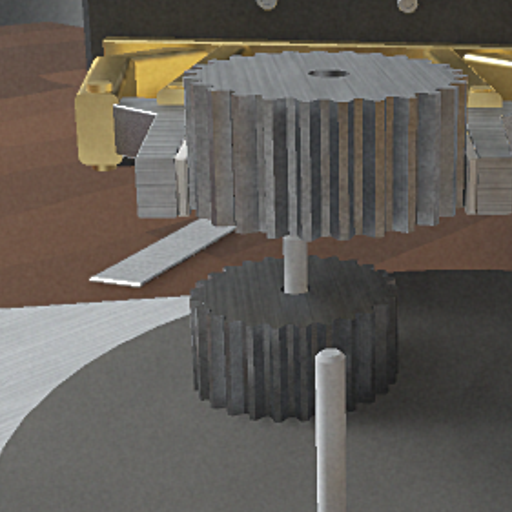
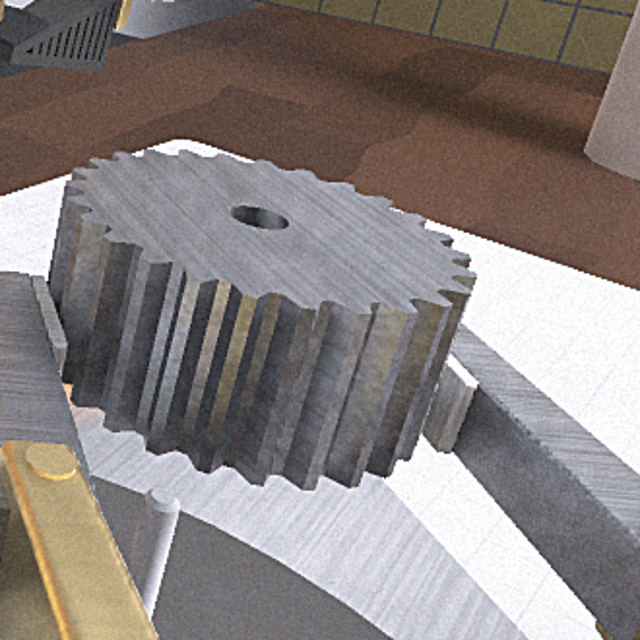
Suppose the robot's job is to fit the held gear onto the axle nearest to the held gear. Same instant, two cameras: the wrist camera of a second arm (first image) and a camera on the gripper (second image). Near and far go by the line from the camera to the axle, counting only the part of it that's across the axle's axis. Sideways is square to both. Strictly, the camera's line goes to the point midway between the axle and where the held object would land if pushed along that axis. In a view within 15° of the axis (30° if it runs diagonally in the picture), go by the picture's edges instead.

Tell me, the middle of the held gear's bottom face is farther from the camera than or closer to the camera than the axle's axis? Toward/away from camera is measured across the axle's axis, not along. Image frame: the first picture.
farther
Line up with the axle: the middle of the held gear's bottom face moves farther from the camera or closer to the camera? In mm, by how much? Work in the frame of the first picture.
7.2 mm closer
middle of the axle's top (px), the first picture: (330, 352)
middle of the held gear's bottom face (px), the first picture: (330, 197)
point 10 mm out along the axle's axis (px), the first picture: (329, 298)
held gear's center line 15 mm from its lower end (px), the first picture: (329, 112)
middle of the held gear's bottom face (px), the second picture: (218, 371)
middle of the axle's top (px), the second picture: (163, 496)
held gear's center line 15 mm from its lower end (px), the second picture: (245, 267)
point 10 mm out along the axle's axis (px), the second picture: (178, 438)
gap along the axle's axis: 25.7 mm
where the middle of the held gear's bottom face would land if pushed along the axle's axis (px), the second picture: (176, 530)
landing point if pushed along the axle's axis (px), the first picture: (332, 335)
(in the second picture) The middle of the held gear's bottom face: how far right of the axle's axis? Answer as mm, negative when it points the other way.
+2.7
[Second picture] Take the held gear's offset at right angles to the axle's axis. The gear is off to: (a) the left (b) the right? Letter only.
b
